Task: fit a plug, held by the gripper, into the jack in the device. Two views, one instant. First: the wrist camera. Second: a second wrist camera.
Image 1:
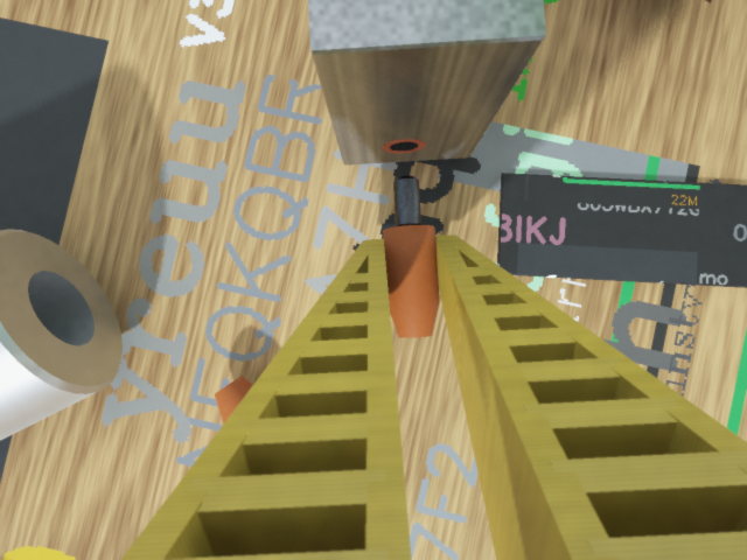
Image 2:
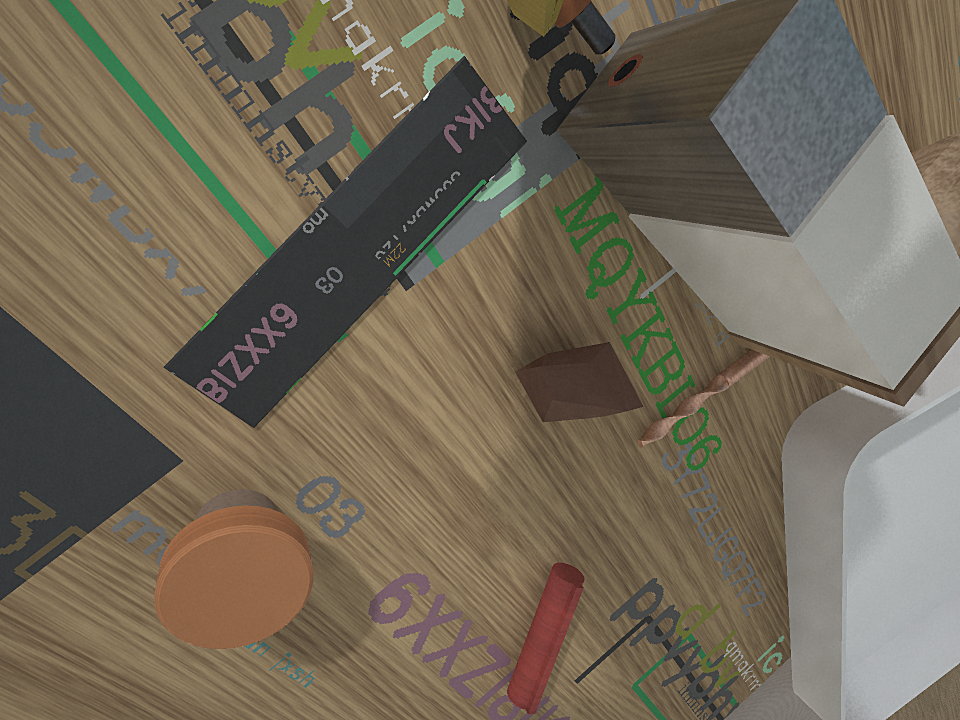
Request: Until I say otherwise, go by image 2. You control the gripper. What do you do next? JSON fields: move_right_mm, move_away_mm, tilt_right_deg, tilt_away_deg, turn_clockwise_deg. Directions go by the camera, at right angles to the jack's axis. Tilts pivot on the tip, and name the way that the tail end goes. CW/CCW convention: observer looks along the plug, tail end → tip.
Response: {"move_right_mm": 0.1, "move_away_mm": -0.1, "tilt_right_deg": 0, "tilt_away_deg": 0, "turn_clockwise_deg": 0}
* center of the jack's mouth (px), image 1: (403, 146)
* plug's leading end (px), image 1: (405, 177)
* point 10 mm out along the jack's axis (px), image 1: (406, 192)
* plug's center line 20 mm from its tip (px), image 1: (411, 271)
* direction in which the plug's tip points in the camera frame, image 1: [-0.06, -1.00, 0.04]
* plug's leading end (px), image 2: (607, 47)
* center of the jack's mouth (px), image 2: (625, 70)
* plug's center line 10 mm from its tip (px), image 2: (580, 10)
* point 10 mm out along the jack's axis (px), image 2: (599, 35)
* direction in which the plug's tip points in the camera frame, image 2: [0.70, 0.52, 0.49]
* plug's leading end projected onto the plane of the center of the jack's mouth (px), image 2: (624, 70)
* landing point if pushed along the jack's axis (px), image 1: (403, 146)
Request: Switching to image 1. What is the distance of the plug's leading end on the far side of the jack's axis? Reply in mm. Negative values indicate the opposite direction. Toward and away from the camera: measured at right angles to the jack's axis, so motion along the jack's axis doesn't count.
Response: 0.1
